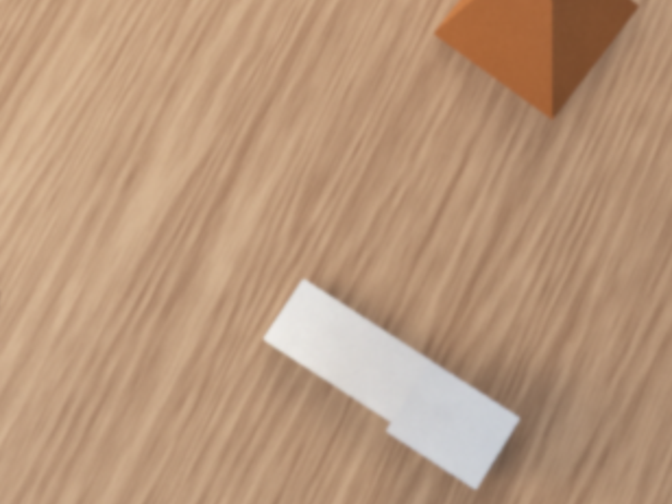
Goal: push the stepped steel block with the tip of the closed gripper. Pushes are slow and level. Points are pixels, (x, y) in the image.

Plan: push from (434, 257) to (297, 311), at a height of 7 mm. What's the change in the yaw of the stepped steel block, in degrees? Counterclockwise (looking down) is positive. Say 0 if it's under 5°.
20
